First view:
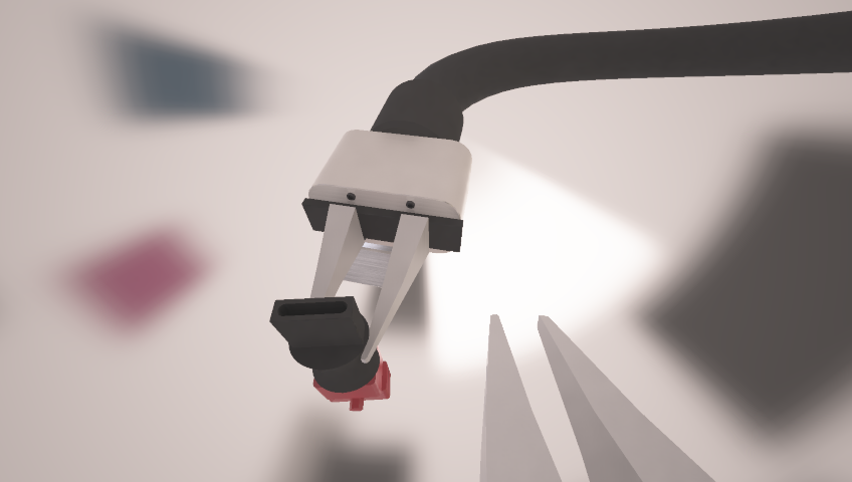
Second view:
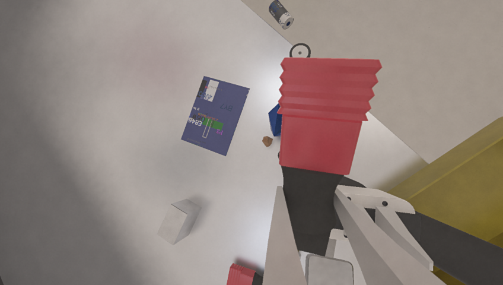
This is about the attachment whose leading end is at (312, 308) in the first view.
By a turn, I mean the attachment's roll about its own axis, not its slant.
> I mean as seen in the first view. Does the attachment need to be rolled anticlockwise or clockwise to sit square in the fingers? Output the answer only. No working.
Clockwise

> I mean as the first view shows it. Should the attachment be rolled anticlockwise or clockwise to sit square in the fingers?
Clockwise

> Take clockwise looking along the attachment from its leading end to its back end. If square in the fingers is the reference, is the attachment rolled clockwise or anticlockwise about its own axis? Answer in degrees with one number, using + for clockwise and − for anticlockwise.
-14

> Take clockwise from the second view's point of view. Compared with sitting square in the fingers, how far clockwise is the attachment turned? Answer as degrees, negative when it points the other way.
+14
